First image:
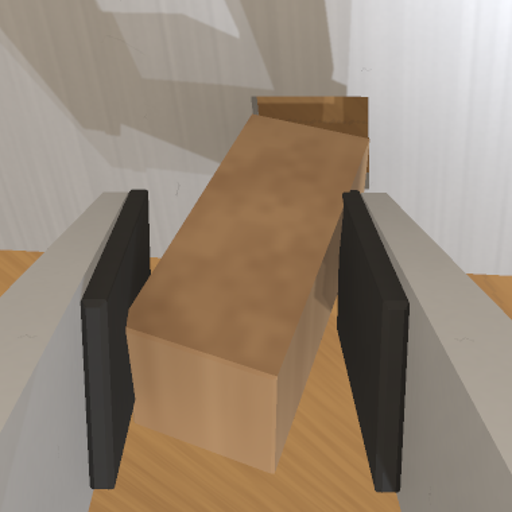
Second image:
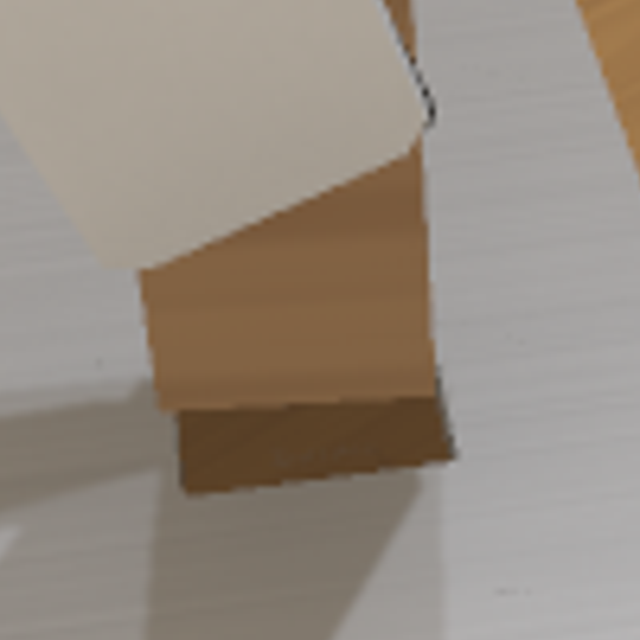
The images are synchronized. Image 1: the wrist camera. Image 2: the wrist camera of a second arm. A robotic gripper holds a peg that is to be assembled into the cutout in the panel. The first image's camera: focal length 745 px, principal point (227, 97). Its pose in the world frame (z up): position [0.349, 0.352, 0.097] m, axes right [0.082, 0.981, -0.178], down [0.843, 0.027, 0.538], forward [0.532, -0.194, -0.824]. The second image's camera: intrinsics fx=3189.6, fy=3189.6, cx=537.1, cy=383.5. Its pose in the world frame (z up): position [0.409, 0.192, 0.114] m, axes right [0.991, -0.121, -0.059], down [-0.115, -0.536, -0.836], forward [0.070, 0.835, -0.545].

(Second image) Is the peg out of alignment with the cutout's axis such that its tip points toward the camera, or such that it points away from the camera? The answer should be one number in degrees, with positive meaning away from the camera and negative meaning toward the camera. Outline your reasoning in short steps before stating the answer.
If it were straight, the peg would be seen about 59° from end-on
It's seen about 47° from end-on
Its tail end leans 59 - 47 = 12° toward the camera, so its tip points away from the camera
So: 12
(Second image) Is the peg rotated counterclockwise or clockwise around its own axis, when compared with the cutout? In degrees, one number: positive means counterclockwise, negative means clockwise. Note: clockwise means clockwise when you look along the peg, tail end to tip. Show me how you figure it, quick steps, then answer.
Across its tip, its midline runs from (162, 321) to (431, 305)
Matched to the cutout, that would run from (162, 330) to (430, 296)
So it's rolled about 6° clockwise
So: -6
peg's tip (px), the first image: (307, 171)
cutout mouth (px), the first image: (311, 144)
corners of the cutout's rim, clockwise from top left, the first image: (250, 96), (368, 96), (369, 189), (260, 186)
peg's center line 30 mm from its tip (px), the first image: (219, 357)
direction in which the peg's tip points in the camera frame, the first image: [0.37, -0.53, 0.76]
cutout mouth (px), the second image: (308, 404)
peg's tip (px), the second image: (297, 313)
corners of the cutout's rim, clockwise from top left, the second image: (167, 351), (425, 317), (458, 461), (181, 498)
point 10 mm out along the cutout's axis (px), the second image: (290, 252)
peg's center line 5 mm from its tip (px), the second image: (290, 246)
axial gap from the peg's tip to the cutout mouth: 6.1 mm
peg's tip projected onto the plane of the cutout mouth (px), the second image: (308, 404)
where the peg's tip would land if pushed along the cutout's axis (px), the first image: (311, 143)
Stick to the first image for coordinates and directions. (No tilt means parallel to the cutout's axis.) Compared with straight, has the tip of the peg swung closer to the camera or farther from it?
closer
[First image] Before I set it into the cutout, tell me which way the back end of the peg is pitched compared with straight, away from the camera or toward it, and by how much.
Away from the camera by 2°
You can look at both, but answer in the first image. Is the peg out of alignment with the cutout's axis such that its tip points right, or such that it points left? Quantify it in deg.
right, 11°
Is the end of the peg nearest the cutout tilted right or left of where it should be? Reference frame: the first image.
right
